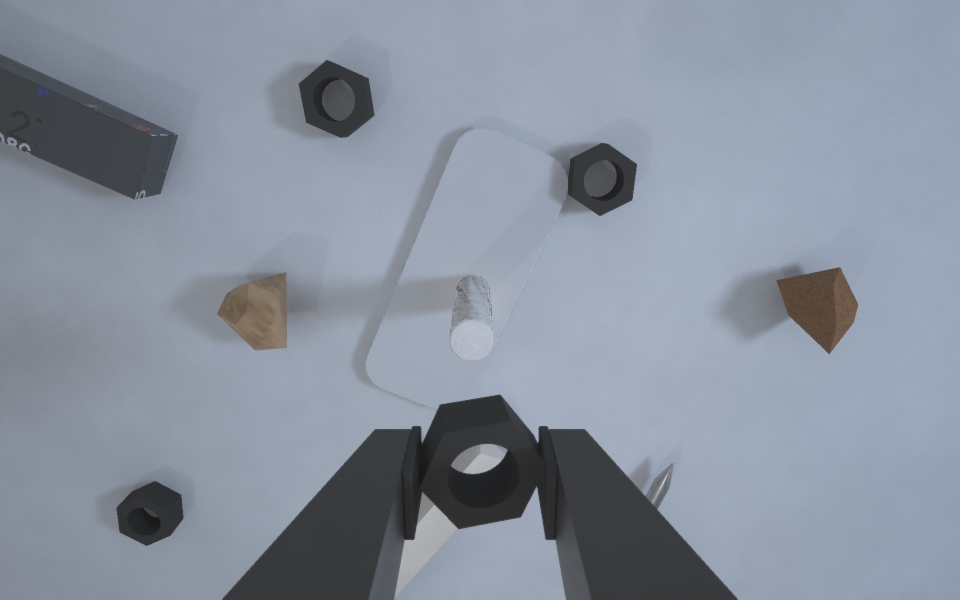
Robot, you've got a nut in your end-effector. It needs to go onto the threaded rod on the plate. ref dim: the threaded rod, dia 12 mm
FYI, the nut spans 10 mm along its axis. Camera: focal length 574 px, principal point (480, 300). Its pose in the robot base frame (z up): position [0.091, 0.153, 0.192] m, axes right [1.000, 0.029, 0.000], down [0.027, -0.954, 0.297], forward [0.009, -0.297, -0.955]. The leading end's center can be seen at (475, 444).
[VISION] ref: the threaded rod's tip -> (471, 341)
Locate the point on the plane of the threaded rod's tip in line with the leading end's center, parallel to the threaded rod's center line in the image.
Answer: (477, 350)

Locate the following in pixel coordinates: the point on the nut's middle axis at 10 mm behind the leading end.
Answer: (484, 475)

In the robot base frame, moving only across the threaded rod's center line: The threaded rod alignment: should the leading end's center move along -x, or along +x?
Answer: -x

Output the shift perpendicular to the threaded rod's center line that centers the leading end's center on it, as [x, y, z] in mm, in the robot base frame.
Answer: [-1.6, 2.5, 0.0]

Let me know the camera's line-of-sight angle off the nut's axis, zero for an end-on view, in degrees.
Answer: 32

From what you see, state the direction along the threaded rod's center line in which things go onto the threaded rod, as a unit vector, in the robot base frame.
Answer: [0.00, 0.00, -1.00]

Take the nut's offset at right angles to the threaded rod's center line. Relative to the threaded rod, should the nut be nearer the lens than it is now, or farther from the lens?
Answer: Nearer

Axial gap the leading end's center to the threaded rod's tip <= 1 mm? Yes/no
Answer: no

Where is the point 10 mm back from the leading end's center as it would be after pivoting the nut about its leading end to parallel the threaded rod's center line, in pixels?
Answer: (475, 476)

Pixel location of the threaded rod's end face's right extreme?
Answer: (493, 341)

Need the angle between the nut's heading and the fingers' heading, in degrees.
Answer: 9

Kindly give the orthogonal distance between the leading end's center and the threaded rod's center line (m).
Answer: 0.0030
